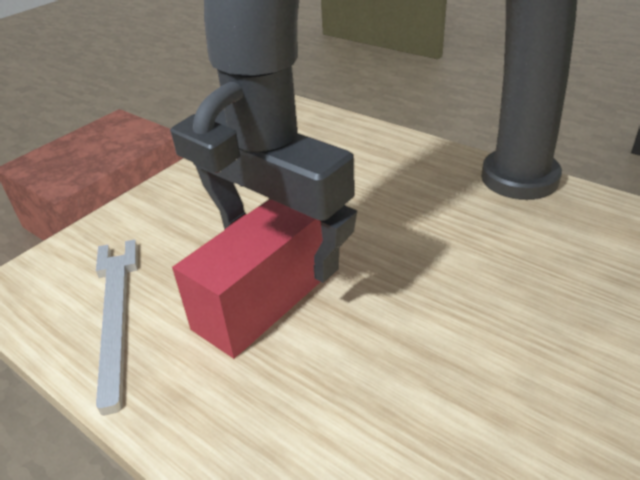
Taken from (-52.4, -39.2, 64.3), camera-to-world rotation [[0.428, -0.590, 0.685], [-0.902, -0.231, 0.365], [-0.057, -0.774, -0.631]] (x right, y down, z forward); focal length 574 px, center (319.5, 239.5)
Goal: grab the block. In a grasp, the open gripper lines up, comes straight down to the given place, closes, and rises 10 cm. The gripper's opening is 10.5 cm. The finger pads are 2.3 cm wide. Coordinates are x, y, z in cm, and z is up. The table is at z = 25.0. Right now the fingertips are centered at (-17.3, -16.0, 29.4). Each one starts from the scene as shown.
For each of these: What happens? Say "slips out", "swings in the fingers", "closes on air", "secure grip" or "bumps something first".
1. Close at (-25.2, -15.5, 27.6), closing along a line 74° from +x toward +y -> swings in the fingers
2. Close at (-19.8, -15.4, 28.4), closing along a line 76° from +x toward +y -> secure grip
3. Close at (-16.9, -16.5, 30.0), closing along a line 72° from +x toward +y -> secure grip
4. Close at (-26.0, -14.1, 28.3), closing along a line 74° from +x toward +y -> swings in the fingers
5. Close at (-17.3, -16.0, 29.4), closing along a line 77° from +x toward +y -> secure grip
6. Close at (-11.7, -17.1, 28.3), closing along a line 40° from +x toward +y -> slips out
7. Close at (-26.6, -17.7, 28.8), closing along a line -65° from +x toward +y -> slips out
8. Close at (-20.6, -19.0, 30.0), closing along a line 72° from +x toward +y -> bumps something first
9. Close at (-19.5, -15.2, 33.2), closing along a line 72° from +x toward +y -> closes on air
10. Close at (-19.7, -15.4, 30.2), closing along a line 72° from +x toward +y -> secure grip
